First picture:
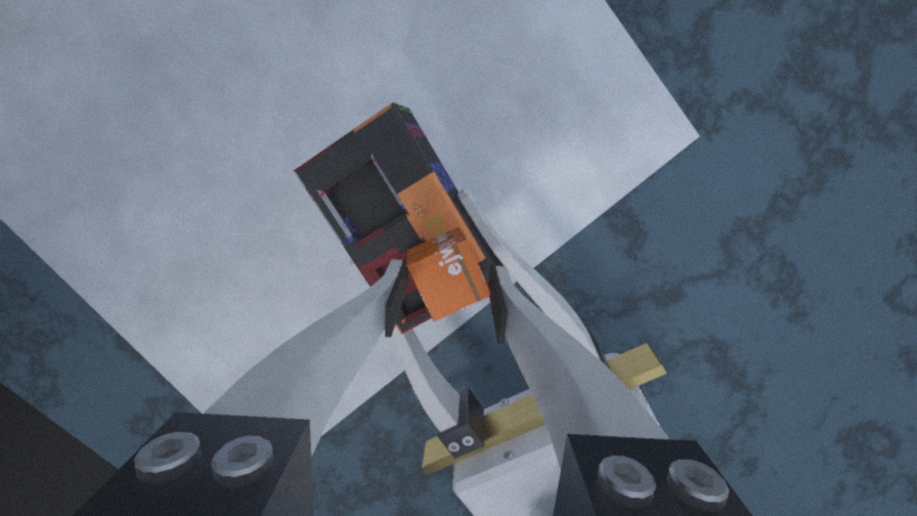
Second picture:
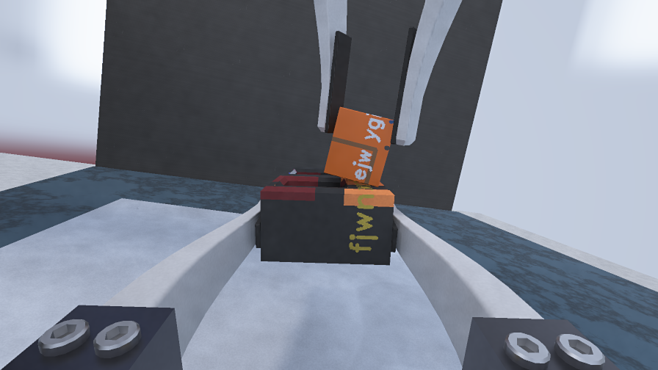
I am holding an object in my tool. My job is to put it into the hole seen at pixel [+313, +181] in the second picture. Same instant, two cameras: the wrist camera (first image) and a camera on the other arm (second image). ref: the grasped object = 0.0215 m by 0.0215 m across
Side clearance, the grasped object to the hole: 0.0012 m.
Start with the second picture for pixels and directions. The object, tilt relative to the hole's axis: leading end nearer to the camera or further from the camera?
further
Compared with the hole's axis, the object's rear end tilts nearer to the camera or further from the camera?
nearer
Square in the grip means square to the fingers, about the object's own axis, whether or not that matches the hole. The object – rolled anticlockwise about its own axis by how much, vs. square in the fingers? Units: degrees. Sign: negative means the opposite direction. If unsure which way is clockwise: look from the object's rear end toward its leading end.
28
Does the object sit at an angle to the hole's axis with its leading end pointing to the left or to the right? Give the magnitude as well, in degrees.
left, 12 deg
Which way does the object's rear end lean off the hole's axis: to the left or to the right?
right
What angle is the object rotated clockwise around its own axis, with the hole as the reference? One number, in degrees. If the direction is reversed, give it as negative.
7
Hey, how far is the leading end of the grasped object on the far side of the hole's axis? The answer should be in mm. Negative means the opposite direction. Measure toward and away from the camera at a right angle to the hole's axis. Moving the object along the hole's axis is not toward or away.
1
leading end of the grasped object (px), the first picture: (444,263)
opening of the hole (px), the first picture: (413,281)
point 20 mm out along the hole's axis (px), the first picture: (400,299)
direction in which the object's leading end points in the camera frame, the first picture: [-0.10, -0.22, 0.97]
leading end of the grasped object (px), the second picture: (352,175)
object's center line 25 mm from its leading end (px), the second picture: (368,115)
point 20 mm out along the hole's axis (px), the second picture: (314,132)
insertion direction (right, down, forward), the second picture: [-0.03, 0.99, 0.15]
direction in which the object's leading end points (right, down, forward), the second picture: [-0.24, 0.95, 0.22]
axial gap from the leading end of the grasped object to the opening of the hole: 3 mm
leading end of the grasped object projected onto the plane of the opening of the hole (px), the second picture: (352,182)
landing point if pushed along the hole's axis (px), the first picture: (445,261)
